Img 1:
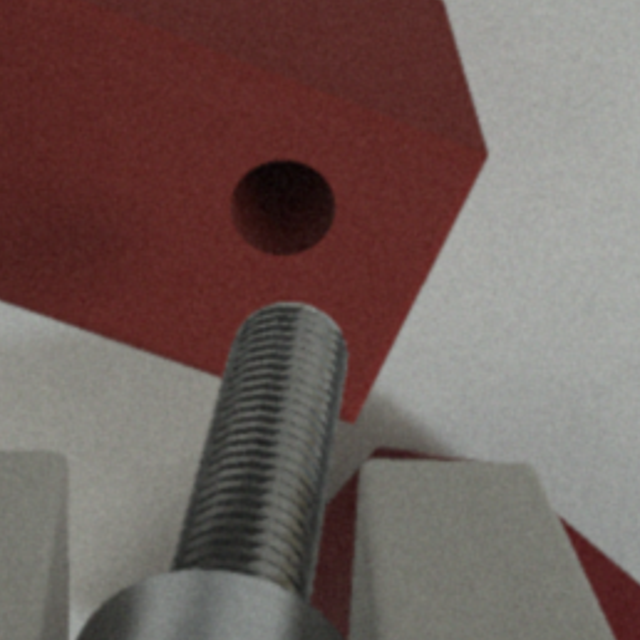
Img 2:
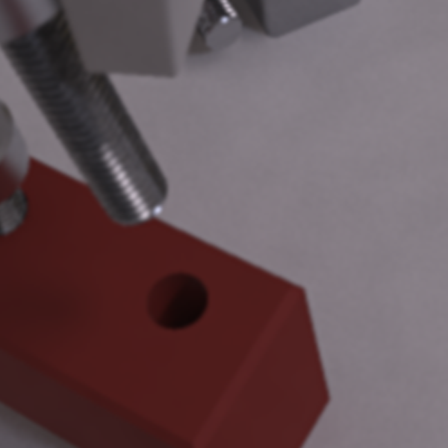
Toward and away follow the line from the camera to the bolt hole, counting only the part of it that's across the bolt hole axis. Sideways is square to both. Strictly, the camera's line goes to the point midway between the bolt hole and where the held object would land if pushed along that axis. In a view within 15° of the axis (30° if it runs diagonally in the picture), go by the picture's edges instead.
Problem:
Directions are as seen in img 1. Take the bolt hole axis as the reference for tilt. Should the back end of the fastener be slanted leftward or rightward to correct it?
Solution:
It should be slanted rightward.
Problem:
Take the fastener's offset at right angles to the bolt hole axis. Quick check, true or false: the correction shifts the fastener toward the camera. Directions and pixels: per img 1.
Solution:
False
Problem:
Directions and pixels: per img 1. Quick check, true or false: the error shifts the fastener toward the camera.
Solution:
True
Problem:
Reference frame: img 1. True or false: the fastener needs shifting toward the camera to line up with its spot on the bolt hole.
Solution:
False
